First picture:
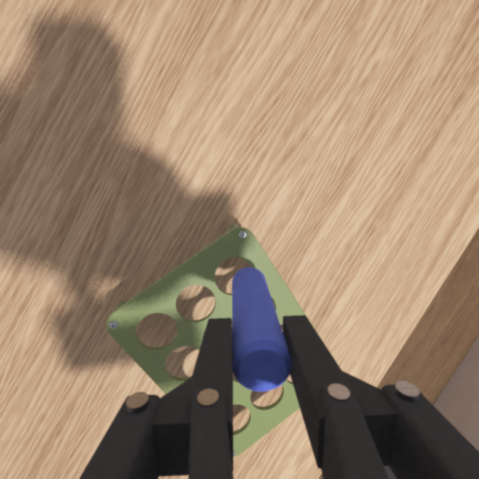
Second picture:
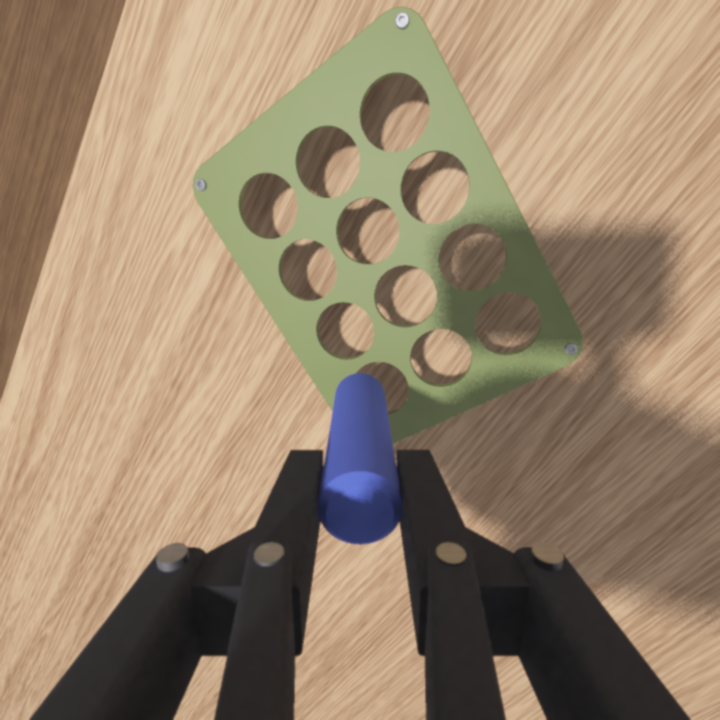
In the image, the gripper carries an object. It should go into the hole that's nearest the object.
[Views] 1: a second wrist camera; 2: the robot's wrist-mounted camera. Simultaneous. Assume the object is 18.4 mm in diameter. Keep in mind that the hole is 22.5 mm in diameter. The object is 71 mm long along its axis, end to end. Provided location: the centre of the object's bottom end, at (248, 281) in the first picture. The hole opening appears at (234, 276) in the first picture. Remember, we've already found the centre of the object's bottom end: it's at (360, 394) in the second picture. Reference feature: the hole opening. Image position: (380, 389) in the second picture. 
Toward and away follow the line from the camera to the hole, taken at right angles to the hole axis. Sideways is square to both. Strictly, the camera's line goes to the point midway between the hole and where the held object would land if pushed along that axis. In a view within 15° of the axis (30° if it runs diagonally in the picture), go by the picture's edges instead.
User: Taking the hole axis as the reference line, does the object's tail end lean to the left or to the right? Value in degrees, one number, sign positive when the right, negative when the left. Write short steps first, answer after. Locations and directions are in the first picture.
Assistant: Tip at (248, 281)
50 mm back along its center line: (256, 331)
If it were straight, that would be at (281, 325)
The difference has a component of 24.3 px to the left
At about 2.56 px/mm, that's 24.3 / 2.56 = 9.5 mm
Its tail end leans asin(9.5 / 50) = 11° that way, so its tip points to the right
Answer: -11

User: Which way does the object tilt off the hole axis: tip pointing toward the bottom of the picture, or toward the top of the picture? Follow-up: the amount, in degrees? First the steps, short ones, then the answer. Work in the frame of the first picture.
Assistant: Tip at (248, 281)
50 mm back along its center line: (256, 331)
If it were straight, that would be at (281, 325)
The difference has a component of 4.8 px toward the bottom of the picture
At about 2.46 px/mm, that's 4.8 / 2.46 = 2.0 mm
Its tail end leans asin(2.0 / 50) = 2° that way, so its tip points toward the top of the picture
Answer: 2 degrees up

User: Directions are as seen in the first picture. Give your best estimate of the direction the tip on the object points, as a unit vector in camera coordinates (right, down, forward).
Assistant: [-0.03, -0.23, 0.97]

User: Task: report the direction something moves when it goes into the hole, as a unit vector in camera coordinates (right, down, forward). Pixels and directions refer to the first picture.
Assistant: [-0.22, -0.18, 0.96]

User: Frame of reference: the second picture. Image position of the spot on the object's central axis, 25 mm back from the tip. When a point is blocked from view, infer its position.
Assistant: (360, 423)

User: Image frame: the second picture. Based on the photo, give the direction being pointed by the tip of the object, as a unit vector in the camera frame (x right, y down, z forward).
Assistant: [0.00, -0.28, 0.96]

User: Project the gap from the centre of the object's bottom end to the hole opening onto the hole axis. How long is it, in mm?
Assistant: 8.9 mm

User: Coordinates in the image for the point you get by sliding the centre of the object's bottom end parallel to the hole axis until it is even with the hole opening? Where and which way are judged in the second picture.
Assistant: (364, 386)

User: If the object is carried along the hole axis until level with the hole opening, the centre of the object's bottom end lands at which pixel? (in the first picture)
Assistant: (244, 276)
